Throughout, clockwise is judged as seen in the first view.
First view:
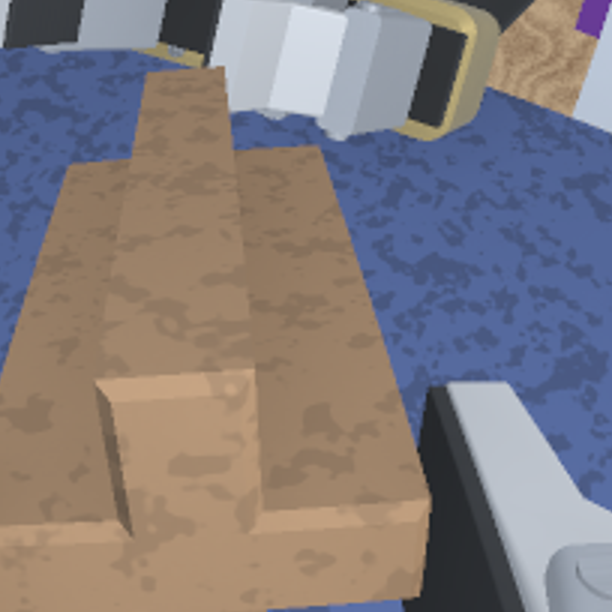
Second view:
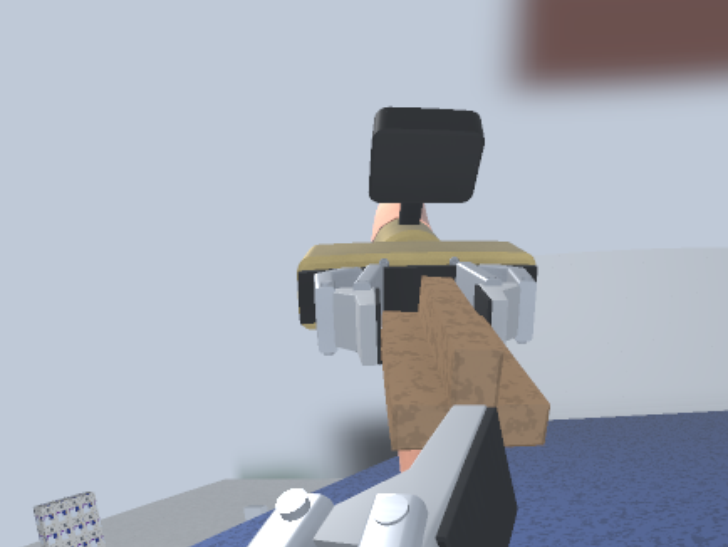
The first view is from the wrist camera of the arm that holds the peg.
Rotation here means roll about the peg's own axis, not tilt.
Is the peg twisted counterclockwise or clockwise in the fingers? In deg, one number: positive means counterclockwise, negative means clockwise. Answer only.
5
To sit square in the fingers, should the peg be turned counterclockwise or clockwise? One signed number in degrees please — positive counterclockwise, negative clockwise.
-5
